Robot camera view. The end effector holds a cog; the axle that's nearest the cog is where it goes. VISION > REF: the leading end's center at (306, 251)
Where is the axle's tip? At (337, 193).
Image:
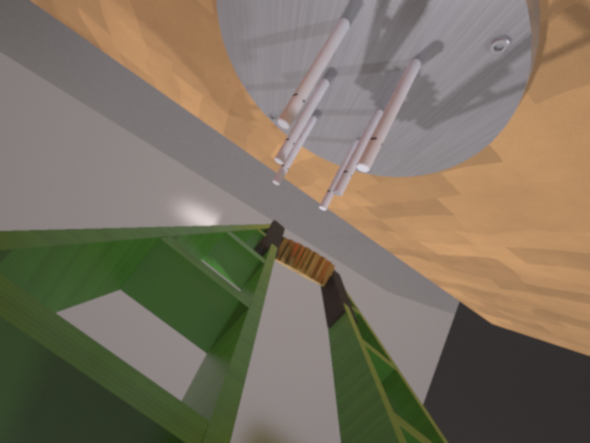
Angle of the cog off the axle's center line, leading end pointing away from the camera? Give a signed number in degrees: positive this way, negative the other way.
0
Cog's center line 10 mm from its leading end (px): (296, 271)
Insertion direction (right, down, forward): [0.46, -0.86, 0.21]
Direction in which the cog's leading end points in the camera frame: [0.47, -0.85, 0.21]
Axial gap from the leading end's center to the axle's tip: 32.5 mm
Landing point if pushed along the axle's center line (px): (336, 193)
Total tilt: 1°
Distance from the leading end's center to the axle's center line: 0.4 mm
